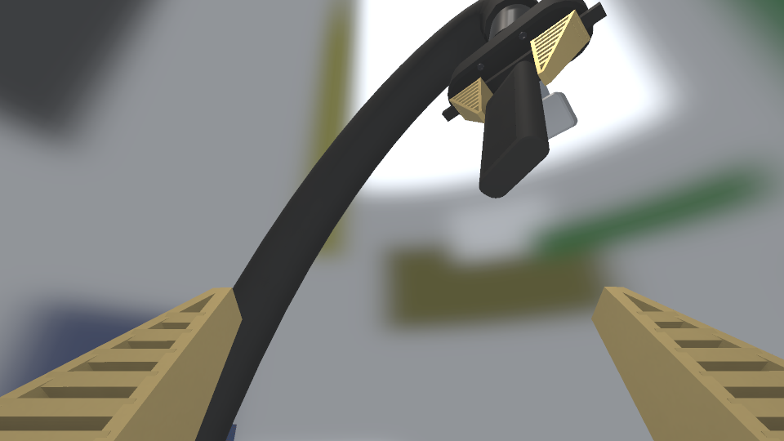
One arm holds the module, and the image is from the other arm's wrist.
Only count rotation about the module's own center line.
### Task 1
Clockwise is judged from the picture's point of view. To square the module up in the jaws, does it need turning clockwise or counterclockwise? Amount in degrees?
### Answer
20° clockwise

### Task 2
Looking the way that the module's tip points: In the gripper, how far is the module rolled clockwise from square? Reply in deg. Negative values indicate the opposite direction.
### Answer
20

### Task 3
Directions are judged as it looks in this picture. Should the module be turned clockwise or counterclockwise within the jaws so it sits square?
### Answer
clockwise
